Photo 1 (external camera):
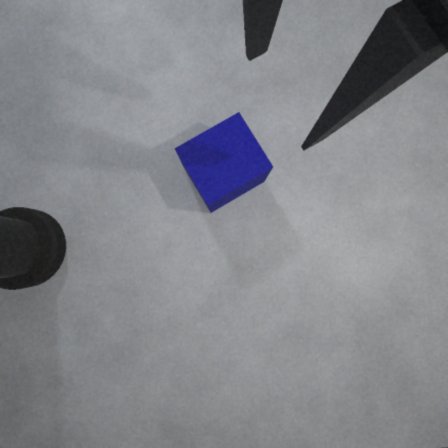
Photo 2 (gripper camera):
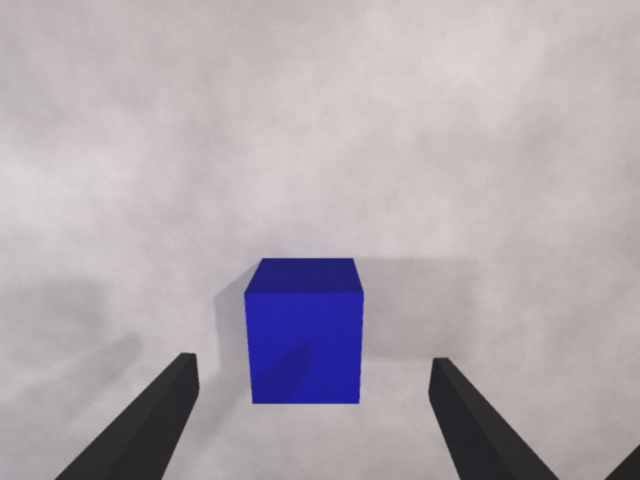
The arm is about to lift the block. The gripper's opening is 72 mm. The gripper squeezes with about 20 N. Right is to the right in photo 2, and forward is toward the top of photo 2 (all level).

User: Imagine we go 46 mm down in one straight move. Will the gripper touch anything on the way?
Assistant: No.
